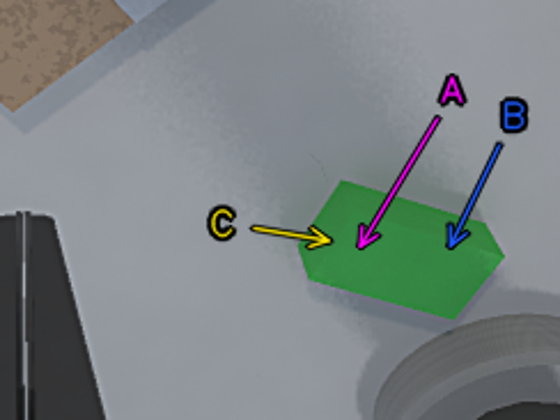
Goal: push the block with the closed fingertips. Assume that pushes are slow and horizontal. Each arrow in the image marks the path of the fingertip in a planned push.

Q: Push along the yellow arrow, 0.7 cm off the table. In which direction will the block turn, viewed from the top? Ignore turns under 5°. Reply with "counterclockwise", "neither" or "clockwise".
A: neither
